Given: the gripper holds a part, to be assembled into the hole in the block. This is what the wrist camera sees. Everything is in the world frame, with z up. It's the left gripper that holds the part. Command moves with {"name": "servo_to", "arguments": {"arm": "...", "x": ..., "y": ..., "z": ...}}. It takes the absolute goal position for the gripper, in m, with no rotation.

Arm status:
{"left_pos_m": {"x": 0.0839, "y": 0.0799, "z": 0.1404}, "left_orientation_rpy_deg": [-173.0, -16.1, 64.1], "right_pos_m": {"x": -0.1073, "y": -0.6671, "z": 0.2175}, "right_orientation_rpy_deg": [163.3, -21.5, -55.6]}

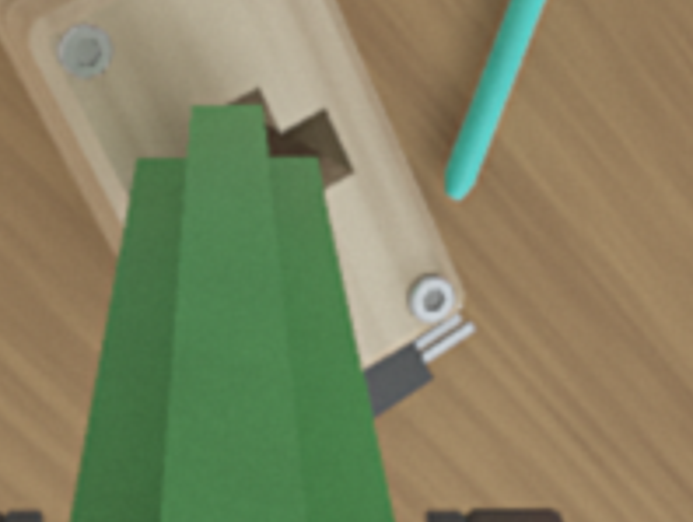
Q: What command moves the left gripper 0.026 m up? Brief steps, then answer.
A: Now at {"x": 0.0839, "y": 0.0799, "z": 0.1404}
Move by {"x": 0.0000, "y": 0.0000, "z": 0.0260}
x: 0.0839 + 0.0000 = 0.0839
y: 0.0799 + 0.0000 = 0.0799
z: 0.1404 + 0.0260 = 0.1664
Answer: {"name": "servo_to", "arguments": {"arm": "left", "x": 0.0839, "y": 0.0799, "z": 0.1664}}

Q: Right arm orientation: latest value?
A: [163.3, -21.5, -55.6]
